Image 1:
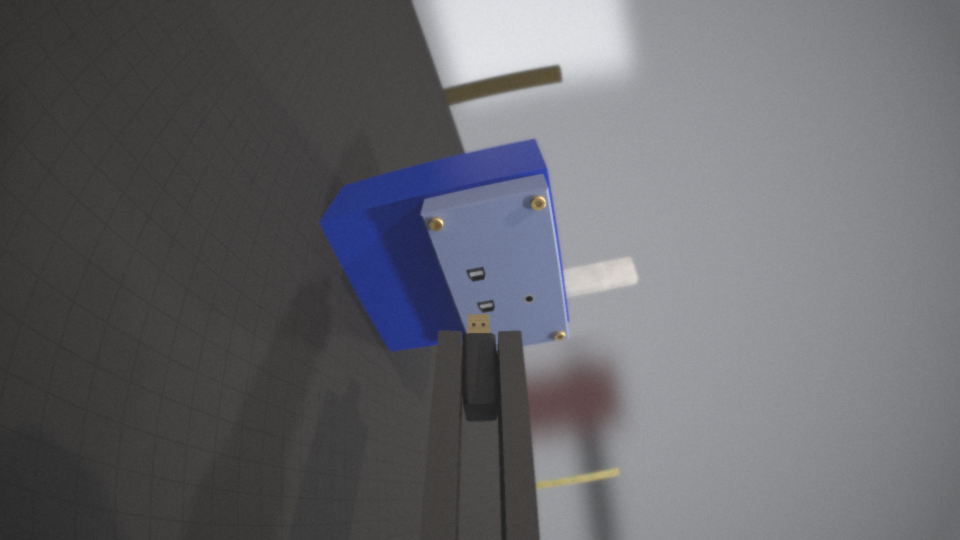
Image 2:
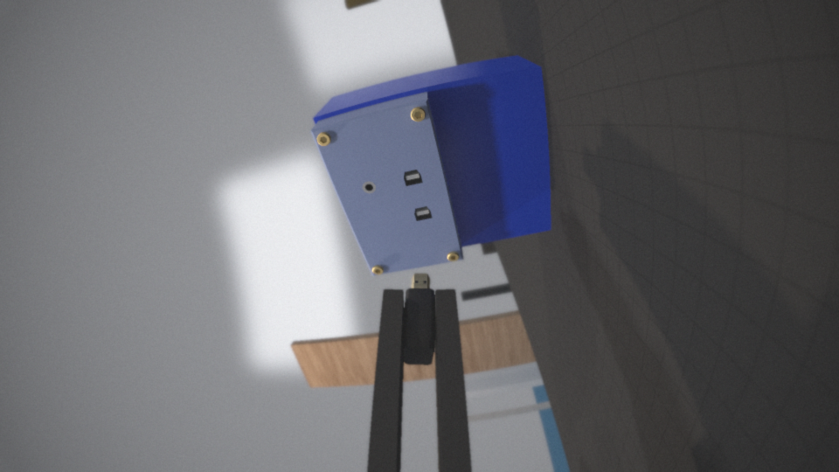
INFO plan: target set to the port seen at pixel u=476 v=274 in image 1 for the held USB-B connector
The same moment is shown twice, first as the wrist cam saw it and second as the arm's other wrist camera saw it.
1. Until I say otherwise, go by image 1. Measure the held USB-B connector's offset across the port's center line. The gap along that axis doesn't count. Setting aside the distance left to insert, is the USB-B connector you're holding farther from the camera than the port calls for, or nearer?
Nearer
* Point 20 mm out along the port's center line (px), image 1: (476, 302)
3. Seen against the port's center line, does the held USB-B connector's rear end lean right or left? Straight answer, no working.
Right
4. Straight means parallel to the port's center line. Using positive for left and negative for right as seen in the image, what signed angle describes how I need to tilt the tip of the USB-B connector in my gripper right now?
-2°
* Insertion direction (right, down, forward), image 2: [0.00, -0.61, 0.80]
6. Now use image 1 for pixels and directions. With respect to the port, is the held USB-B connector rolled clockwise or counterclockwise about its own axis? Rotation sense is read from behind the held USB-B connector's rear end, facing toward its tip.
Clockwise
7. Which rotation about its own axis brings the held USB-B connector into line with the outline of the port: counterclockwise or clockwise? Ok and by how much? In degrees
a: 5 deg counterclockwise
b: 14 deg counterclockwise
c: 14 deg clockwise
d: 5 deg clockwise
b
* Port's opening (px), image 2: (422, 213)
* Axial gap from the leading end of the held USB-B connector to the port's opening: 39.1 mm
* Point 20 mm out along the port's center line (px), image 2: (423, 237)
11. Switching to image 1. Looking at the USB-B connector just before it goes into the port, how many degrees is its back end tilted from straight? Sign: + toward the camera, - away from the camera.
-2°
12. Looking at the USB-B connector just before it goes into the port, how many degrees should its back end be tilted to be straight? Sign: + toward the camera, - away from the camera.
+2°
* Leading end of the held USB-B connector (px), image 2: (421, 279)
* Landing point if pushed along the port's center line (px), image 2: (420, 226)
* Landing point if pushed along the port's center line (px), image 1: (478, 260)
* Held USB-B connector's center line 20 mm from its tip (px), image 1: (479, 361)
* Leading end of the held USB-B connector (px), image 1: (478, 320)
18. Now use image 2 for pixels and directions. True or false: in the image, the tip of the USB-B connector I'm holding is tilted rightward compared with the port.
True
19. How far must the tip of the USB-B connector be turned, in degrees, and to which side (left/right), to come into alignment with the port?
2 degrees, left
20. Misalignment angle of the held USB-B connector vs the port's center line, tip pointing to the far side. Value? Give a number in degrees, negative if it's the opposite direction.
2
